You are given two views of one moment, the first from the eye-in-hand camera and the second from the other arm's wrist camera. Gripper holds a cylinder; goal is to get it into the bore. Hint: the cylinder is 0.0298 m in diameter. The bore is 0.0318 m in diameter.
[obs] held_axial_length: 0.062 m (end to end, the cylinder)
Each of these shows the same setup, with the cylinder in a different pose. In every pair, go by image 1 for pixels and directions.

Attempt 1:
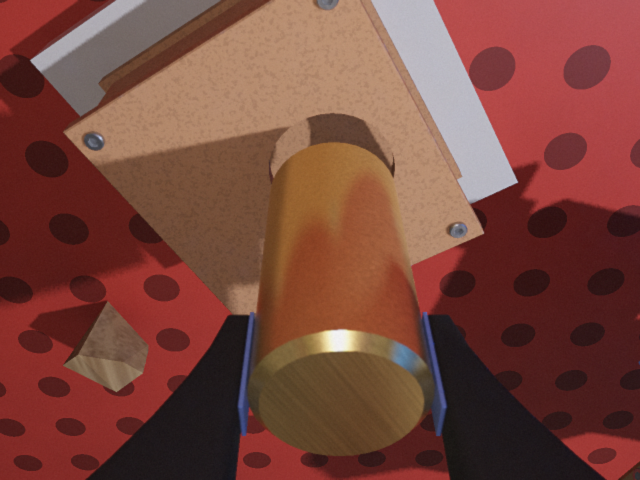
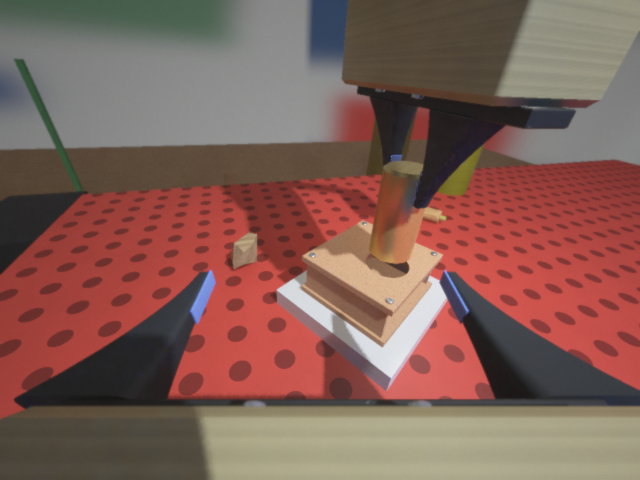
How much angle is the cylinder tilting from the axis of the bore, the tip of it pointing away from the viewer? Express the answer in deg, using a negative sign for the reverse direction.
0.0

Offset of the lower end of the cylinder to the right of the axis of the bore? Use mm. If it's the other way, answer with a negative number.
0.0

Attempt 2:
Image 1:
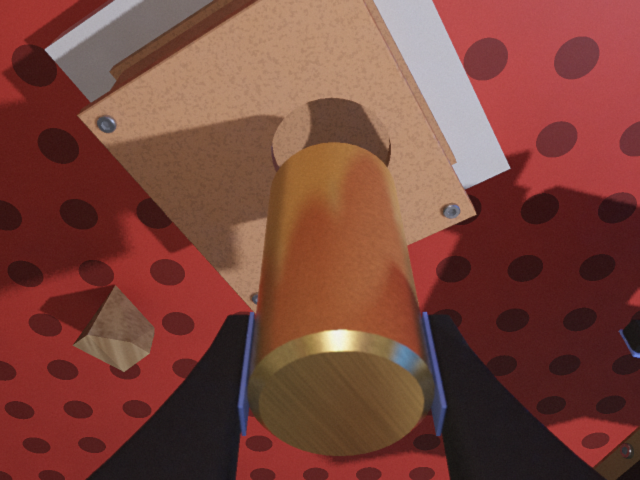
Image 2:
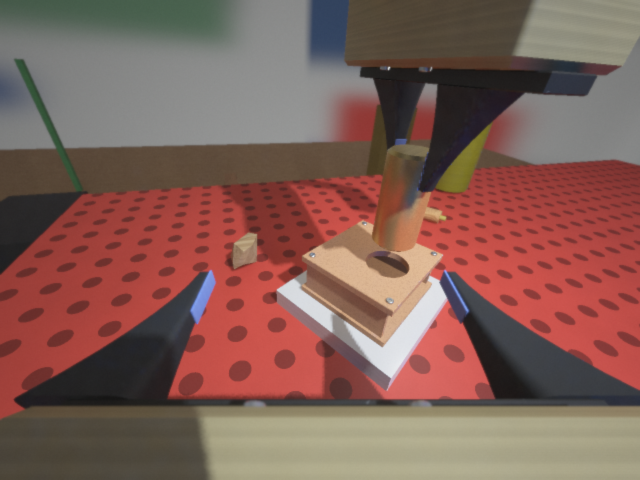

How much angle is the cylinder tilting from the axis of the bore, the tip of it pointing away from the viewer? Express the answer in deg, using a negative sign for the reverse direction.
0.0

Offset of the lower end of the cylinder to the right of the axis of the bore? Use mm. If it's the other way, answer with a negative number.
0.0

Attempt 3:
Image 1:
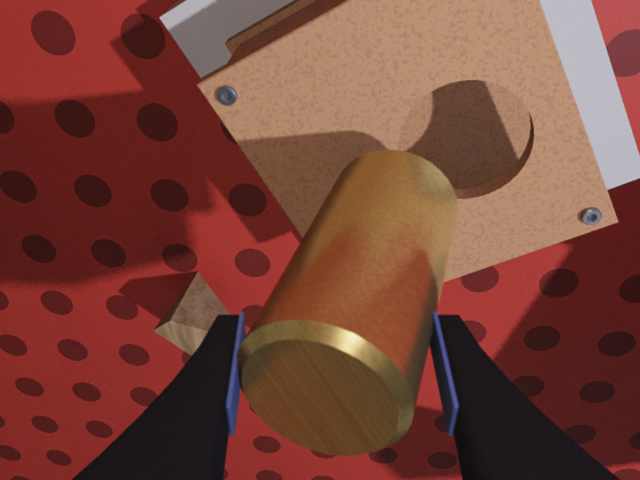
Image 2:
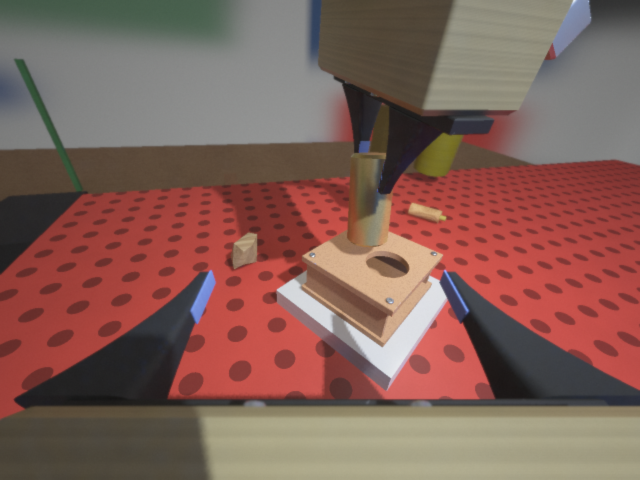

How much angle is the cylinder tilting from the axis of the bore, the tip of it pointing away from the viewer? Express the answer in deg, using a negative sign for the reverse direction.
+3.3

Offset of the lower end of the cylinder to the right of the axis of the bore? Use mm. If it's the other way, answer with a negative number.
-17.7

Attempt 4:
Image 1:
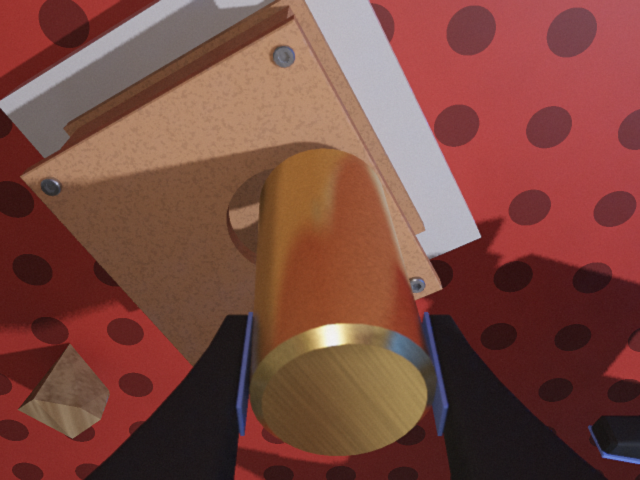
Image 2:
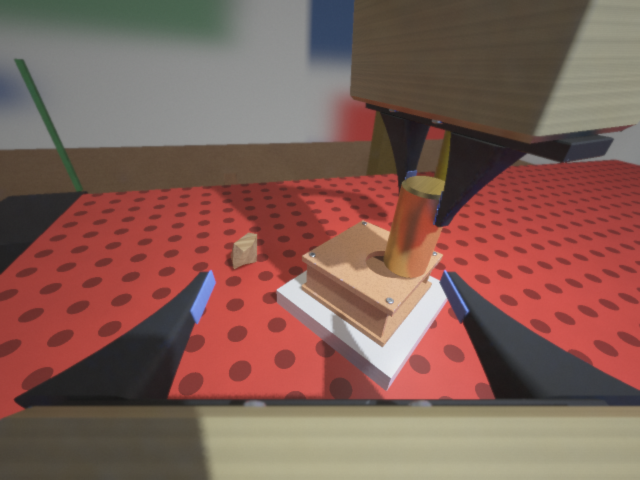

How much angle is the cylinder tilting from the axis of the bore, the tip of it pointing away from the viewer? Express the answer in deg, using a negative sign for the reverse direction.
-1.1

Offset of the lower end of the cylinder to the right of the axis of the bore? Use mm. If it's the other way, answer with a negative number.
+7.8

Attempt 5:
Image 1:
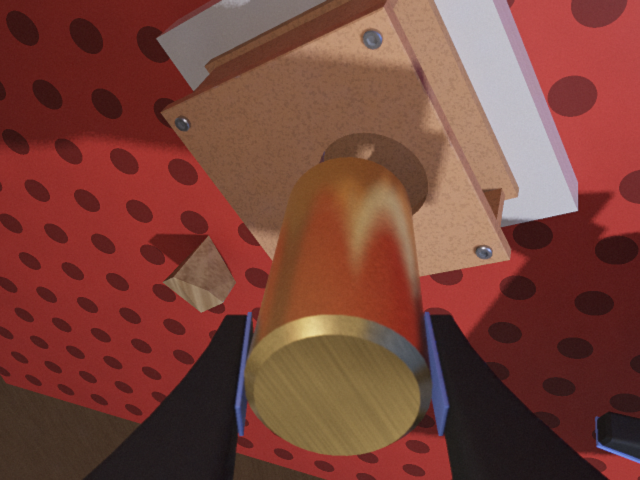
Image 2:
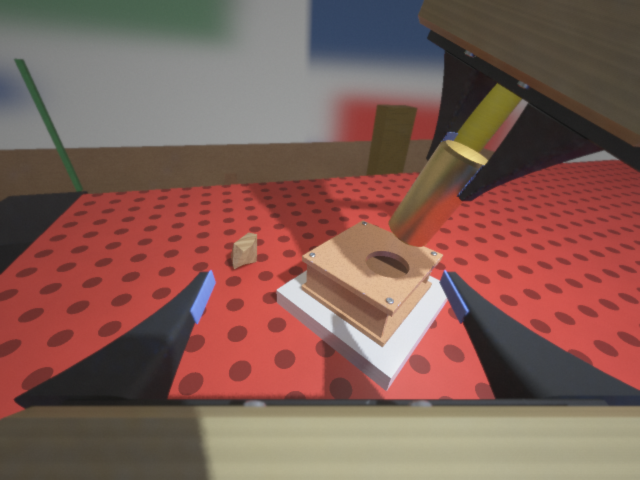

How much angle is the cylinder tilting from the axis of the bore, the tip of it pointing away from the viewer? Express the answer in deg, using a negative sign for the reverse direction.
+16.0

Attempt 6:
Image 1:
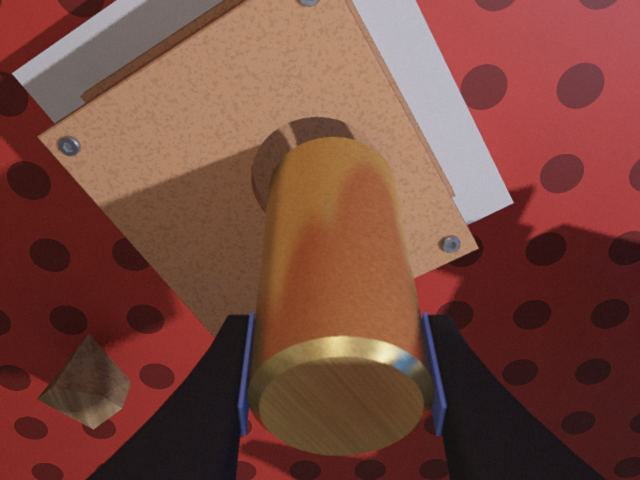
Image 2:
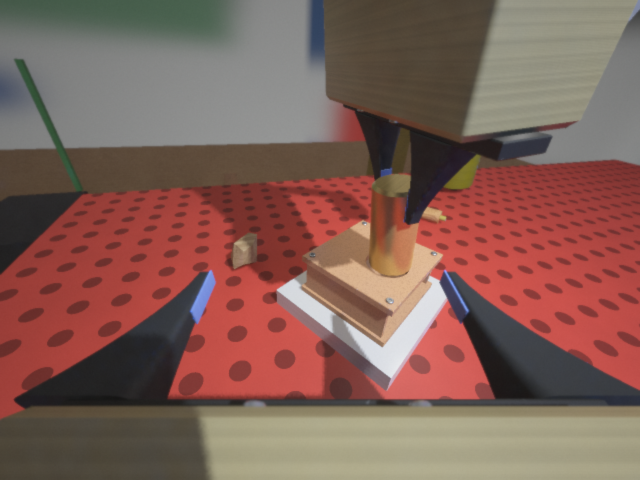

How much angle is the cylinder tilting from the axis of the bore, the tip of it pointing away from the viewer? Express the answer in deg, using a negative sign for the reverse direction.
-7.8

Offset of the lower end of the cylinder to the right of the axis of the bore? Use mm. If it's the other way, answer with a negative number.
+3.6
